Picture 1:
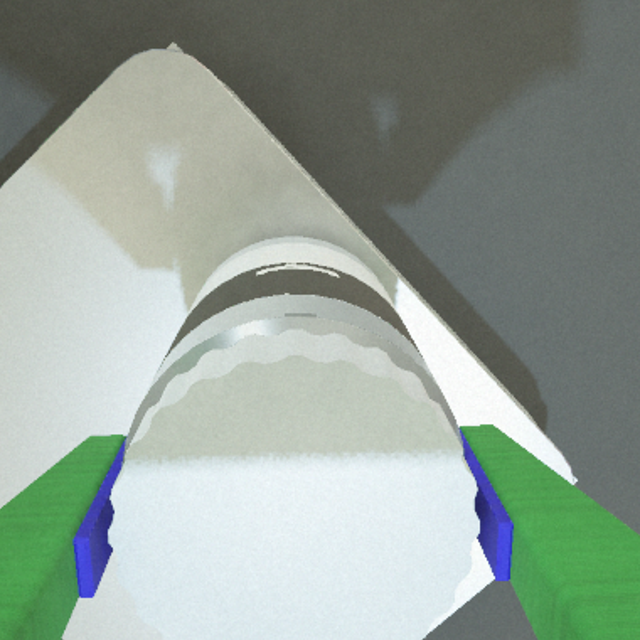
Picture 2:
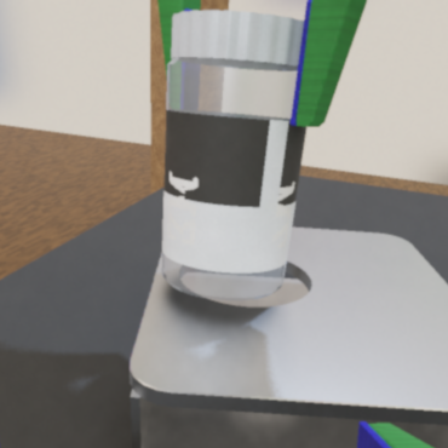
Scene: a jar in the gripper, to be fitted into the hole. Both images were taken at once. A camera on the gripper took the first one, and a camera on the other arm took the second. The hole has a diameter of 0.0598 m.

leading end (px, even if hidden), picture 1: (293, 337)
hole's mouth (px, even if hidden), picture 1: (296, 397)
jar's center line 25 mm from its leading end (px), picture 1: (294, 370)
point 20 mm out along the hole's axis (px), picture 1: (292, 422)
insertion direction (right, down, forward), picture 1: [0.00, -0.19, 0.98]
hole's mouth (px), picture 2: (245, 275)
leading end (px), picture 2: (222, 279)
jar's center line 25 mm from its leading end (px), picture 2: (227, 220)
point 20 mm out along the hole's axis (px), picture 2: (250, 232)
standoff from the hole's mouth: 2.8 mm
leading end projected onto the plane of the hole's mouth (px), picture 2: (221, 285)
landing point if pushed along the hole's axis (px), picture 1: (294, 335)
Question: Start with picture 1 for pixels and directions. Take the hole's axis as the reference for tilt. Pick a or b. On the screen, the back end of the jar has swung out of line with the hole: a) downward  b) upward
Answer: a
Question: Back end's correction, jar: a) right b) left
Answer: b
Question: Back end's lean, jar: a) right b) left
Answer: a
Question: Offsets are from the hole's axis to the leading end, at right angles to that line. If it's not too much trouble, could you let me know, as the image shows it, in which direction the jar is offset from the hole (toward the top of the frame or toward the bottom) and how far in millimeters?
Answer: Toward the top of the frame, 16.2 mm
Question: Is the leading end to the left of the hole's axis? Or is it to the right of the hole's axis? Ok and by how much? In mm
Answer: 0.5 mm left
